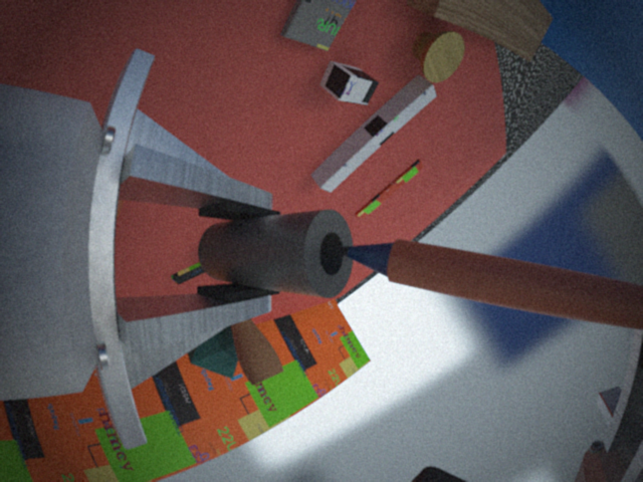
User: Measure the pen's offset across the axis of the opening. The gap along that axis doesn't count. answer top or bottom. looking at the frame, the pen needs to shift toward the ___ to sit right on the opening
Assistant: bottom
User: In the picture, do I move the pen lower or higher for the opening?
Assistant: Move it lower in the picture.
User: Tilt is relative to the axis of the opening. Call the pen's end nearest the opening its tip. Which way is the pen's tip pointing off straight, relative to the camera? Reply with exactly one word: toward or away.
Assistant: toward
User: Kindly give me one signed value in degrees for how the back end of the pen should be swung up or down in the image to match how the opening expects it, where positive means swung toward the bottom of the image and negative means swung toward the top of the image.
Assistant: -10°
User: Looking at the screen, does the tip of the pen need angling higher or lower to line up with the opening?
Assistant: Lower
